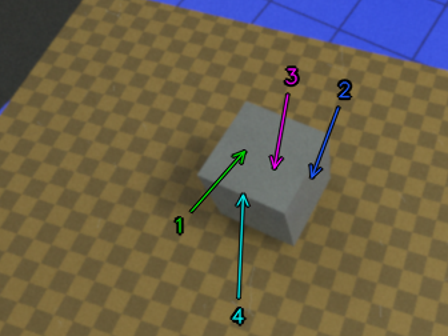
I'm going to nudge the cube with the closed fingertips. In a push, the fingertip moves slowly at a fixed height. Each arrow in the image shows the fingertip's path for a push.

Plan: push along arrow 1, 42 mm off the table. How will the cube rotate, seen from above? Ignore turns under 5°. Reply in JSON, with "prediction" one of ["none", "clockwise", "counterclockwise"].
{"prediction": "clockwise"}
